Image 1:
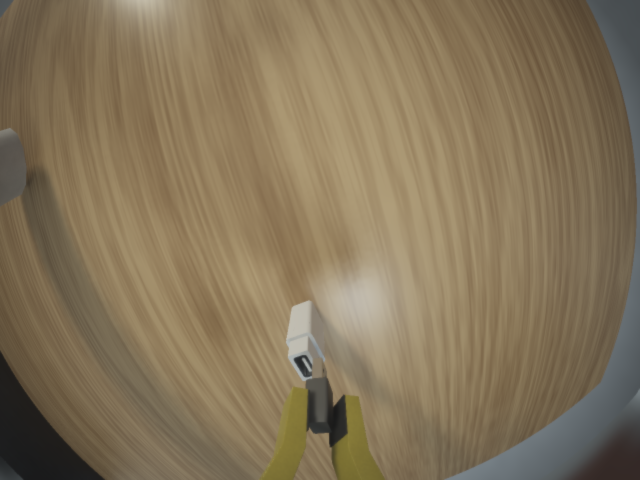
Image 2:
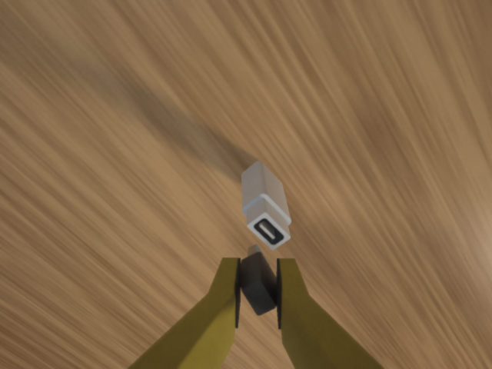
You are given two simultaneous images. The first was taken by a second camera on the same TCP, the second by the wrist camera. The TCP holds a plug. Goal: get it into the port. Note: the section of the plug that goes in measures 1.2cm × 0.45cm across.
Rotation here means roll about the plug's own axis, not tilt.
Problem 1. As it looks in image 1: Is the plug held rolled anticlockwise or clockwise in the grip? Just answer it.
anticlockwise
